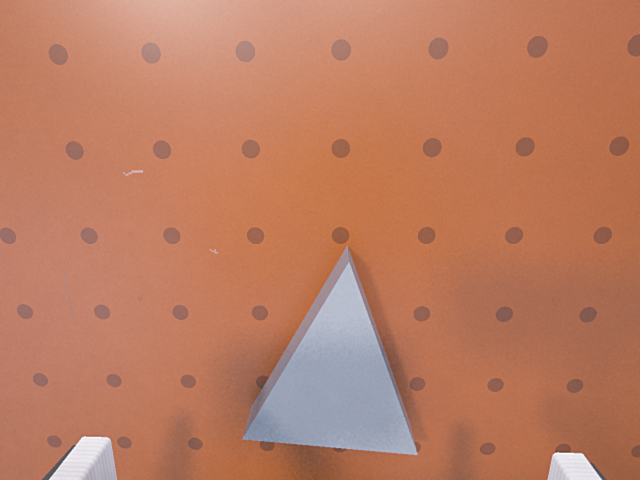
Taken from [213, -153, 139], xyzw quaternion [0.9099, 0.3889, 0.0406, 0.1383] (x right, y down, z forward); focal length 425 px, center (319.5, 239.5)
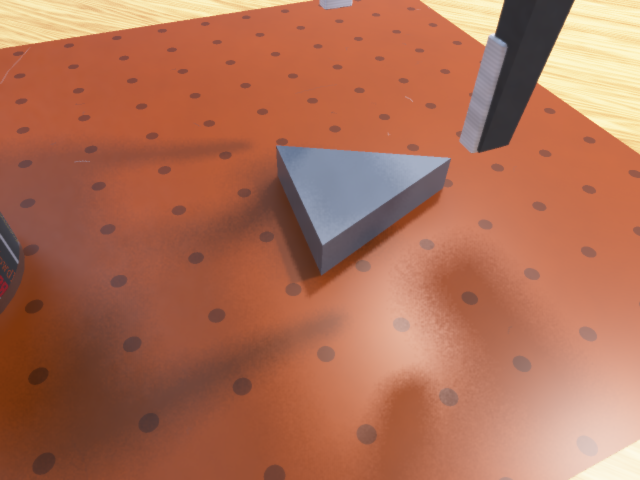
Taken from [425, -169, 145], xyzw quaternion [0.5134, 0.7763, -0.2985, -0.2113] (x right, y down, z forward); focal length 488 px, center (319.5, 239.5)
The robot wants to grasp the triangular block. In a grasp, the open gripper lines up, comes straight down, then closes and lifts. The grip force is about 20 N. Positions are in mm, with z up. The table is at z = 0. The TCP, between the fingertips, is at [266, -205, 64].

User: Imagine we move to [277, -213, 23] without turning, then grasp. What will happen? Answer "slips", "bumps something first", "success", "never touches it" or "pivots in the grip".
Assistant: never touches it

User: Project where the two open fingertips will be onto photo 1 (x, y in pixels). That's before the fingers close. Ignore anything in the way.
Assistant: [187, 394] and [485, 403]

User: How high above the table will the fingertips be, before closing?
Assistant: 23 mm
